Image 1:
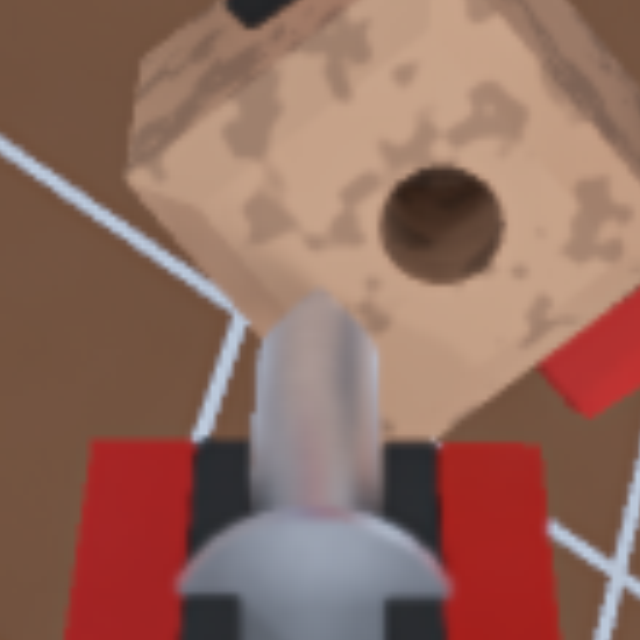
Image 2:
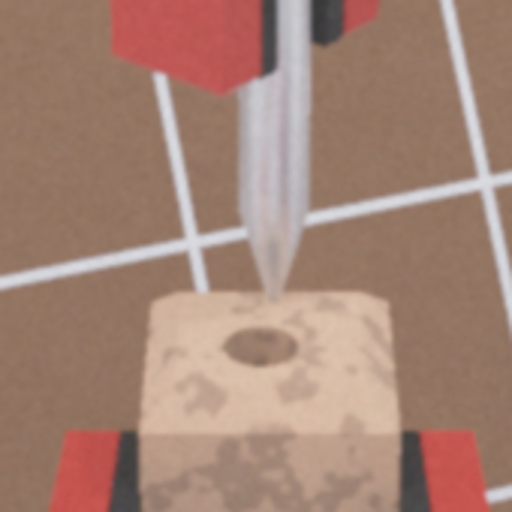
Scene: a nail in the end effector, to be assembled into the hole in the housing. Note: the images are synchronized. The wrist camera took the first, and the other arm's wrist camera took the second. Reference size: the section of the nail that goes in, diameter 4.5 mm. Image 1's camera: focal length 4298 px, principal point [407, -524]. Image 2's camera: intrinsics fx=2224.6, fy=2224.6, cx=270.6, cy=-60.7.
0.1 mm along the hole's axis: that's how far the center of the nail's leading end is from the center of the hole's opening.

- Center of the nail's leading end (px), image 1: [319, 295]
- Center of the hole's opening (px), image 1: [442, 225]
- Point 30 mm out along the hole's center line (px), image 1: [462, 582]
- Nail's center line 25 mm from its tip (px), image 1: [313, 593]
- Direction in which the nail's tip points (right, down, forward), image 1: [-0.01, -0.20, 0.98]
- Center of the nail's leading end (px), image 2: [274, 300]
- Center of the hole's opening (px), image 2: [261, 346]
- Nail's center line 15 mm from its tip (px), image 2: [274, 94]
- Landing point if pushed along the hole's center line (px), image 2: [274, 302]
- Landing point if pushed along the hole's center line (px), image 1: [319, 293]

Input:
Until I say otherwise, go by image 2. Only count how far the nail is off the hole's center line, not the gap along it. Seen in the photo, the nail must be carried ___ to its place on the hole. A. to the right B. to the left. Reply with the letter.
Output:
B

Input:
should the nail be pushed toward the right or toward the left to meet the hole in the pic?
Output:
toward the left

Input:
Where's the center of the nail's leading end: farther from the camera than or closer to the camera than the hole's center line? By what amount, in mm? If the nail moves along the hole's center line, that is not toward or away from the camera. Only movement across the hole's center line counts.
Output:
Farther, 5 mm
